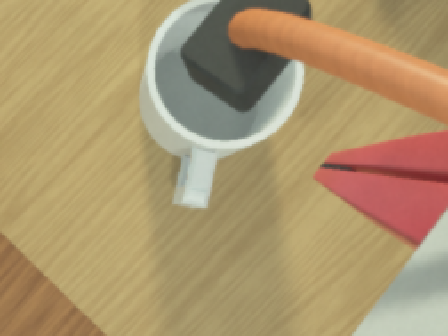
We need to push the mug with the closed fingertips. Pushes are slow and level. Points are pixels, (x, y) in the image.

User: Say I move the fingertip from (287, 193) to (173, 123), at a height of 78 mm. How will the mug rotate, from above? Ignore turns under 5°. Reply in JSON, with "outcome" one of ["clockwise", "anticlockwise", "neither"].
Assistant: {"outcome": "clockwise"}
